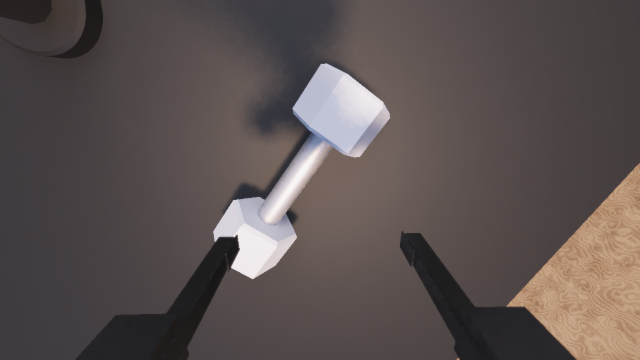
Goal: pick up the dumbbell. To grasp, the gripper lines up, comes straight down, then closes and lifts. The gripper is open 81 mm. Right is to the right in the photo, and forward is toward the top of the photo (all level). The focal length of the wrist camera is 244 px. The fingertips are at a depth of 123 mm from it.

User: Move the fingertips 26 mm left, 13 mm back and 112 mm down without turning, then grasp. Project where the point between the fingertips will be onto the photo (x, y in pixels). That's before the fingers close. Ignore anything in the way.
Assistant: (291, 185)

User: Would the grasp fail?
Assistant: Yes
